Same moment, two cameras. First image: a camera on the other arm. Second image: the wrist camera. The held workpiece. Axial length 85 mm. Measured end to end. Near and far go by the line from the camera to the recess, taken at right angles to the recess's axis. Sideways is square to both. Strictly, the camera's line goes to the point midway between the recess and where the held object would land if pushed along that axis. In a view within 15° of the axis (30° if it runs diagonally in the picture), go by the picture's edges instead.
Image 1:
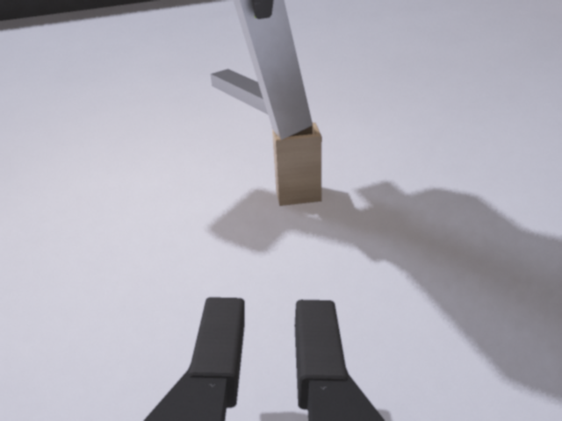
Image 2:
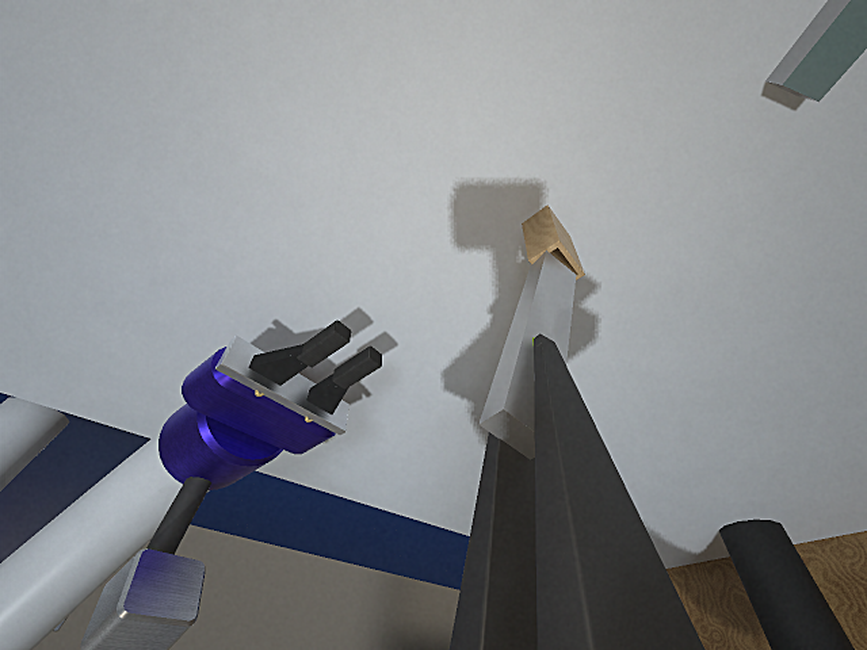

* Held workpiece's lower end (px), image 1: (292, 127)
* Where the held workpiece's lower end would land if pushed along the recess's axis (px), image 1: (292, 132)
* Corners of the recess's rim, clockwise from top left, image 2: (535, 261), (557, 247), (578, 274), (556, 287)

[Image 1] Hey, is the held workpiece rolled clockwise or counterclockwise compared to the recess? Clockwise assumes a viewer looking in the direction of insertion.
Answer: Counterclockwise

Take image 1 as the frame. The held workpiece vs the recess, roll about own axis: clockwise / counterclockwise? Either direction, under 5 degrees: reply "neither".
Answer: Counterclockwise

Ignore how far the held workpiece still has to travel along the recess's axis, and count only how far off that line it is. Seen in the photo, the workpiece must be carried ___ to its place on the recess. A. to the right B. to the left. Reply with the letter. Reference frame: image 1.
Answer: A

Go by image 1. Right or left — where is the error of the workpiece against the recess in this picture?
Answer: Left
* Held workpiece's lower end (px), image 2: (553, 270)
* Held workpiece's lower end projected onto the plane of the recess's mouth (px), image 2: (552, 267)
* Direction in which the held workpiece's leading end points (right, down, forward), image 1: [0.23, 0.68, 0.70]
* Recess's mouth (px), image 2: (557, 268)
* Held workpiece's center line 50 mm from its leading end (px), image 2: (536, 344)
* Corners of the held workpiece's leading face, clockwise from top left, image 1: (272, 129), (303, 115), (313, 125), (281, 140)
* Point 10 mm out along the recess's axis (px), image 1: (295, 110)

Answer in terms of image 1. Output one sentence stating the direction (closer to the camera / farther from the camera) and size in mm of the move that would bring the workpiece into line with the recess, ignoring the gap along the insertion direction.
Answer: Move it 1.6 mm farther from the camera.

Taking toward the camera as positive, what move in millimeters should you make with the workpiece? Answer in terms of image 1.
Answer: -1.6 mm
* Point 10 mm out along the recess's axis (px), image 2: (561, 281)

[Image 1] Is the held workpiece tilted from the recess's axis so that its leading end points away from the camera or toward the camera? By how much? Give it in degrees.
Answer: Away, 10 degrees

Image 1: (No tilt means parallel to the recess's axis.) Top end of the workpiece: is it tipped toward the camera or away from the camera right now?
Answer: toward
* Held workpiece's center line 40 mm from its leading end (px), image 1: (271, 48)

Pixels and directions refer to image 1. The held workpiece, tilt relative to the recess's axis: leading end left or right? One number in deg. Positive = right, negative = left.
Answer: 11

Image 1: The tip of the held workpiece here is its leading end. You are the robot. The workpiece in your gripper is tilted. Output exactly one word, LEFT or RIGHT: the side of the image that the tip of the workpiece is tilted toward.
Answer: RIGHT
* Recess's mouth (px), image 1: (296, 130)

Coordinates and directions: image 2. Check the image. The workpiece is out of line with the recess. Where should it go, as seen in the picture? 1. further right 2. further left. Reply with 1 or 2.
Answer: 1
